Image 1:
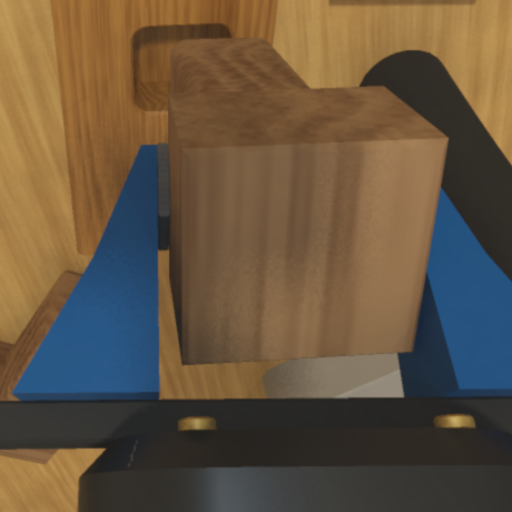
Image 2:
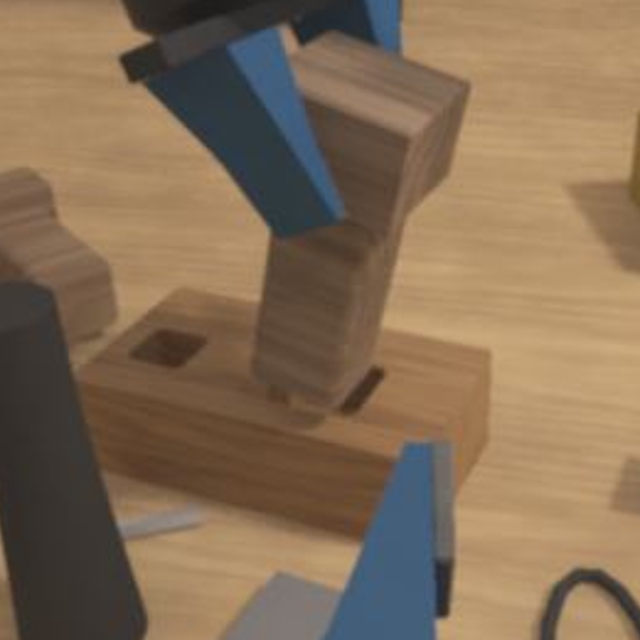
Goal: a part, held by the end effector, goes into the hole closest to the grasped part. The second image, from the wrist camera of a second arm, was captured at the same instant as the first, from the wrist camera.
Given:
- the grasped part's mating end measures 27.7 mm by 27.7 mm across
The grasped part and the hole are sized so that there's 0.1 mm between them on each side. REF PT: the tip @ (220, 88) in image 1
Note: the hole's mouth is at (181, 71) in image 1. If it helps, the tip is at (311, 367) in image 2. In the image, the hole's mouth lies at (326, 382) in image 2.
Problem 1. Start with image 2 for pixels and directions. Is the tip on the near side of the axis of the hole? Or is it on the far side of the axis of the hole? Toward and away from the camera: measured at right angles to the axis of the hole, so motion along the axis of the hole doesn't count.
Near side
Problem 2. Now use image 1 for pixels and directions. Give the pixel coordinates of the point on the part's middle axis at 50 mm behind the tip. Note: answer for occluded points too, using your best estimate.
(259, 164)
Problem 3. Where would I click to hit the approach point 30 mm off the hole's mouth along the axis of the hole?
(195, 130)
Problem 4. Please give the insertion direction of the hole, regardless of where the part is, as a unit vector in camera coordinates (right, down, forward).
[-0.08, -0.58, 0.81]
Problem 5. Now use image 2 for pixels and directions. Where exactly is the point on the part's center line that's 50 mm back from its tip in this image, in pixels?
(341, 211)
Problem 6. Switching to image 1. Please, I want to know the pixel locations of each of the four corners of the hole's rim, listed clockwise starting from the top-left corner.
(132, 28), (233, 24), (227, 109), (134, 113)
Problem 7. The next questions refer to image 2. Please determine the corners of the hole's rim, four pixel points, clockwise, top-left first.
(305, 350), (389, 368), (350, 418), (261, 398)
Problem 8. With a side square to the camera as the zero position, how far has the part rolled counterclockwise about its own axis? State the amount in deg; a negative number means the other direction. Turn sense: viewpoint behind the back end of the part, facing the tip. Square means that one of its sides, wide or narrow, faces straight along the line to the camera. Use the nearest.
-20.3
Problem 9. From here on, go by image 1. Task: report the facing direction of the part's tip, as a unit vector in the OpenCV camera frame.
[-0.07, -0.38, 0.92]
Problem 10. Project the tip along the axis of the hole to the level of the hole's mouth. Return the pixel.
(214, 67)
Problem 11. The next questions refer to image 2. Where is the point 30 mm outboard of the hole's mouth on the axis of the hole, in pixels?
(321, 292)
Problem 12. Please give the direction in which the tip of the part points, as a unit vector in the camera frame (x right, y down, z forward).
[-0.20, 0.75, 0.63]
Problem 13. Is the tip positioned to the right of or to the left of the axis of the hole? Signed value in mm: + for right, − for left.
-3.9
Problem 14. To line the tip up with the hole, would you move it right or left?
Right
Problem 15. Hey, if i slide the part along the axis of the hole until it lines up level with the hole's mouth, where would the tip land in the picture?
(314, 400)
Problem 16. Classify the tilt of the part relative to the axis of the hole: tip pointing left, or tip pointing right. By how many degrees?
Left, 11.9°
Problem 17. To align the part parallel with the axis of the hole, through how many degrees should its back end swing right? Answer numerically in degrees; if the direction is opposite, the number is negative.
-11.9
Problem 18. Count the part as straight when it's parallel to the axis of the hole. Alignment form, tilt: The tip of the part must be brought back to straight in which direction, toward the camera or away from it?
The tip must be brought back 5.8° toward the camera.
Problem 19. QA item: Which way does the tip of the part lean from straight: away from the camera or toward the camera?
The tip leans 5.8° away from the camera.
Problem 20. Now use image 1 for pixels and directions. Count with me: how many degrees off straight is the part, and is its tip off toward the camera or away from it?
12.9 degrees, away from the camera.
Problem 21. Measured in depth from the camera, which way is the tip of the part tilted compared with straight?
Away from the camera
